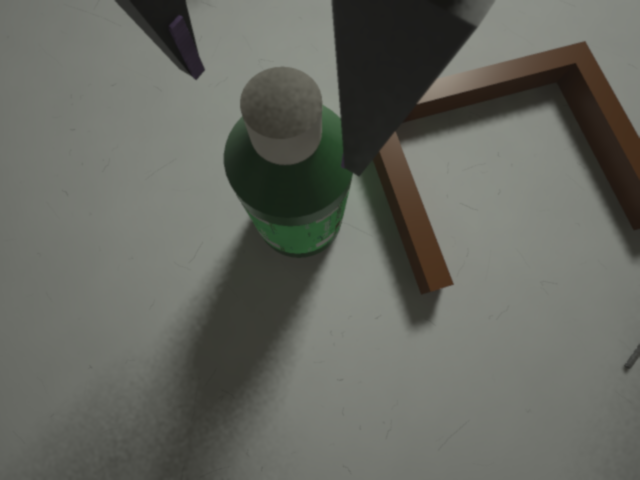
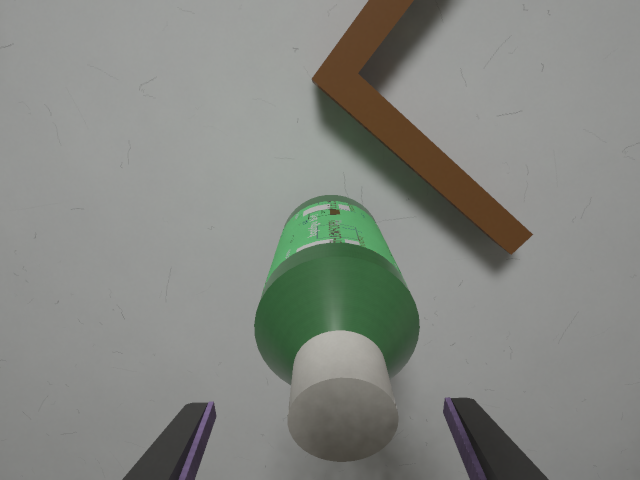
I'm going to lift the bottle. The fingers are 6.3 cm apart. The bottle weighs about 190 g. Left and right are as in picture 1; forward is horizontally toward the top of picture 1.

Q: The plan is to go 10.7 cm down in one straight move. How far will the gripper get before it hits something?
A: About 3.0 cm
